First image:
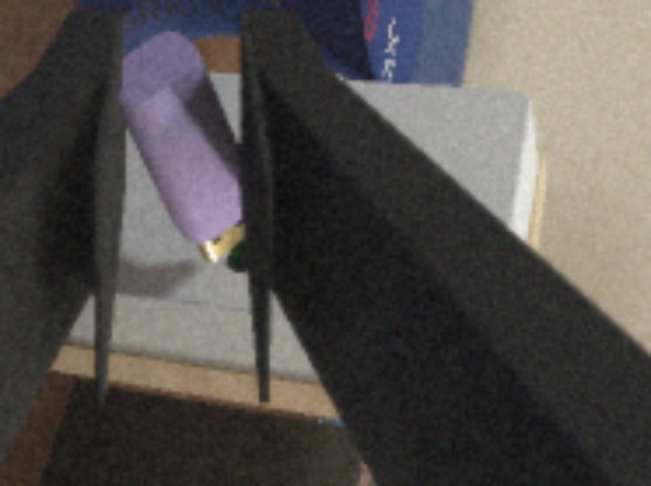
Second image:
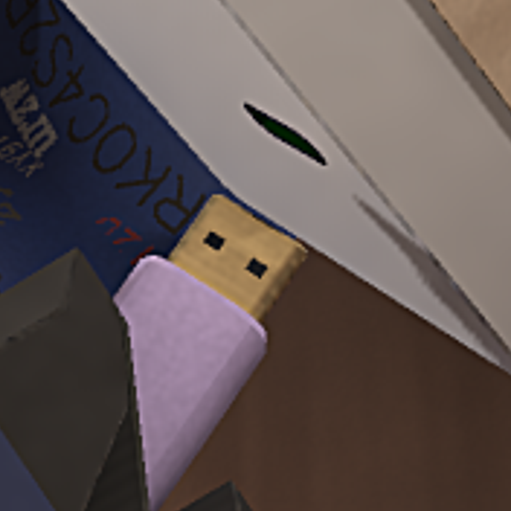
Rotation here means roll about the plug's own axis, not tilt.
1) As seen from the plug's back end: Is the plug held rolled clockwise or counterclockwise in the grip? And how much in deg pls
Counterclockwise, 33°
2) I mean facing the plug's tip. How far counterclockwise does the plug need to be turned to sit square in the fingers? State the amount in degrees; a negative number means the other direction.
+33
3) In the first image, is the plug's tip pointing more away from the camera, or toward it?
Away
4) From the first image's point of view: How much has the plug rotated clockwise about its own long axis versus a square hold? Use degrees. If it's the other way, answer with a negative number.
-33
